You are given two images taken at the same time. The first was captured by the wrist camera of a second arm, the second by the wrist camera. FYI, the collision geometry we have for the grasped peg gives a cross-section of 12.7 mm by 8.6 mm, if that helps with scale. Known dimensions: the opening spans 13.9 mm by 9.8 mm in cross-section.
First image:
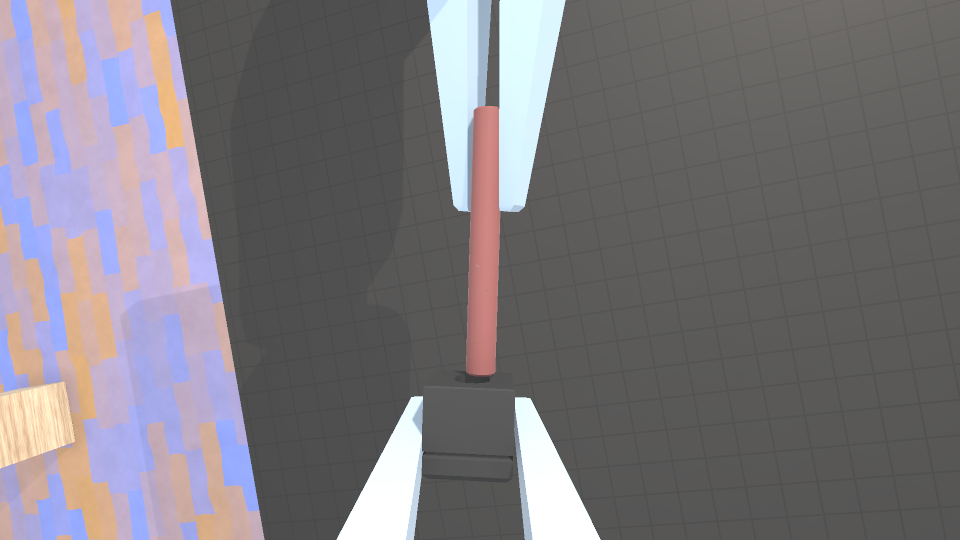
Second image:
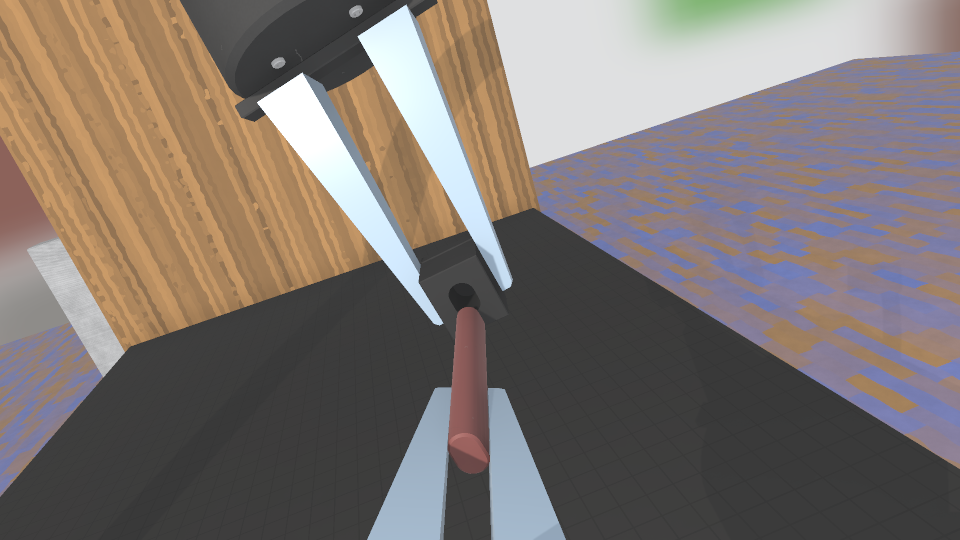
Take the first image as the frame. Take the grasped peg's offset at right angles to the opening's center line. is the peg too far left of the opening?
no
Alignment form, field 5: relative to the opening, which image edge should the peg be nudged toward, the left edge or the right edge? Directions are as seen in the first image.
Left edge
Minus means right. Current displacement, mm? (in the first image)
-2 mm
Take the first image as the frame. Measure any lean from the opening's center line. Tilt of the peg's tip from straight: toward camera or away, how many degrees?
Away, 5°
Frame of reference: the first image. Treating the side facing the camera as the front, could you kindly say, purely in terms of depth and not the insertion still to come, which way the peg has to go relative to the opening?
Toward the front
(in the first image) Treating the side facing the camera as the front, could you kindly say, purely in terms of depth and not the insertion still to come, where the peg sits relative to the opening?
Behind it
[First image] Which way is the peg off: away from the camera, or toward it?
away
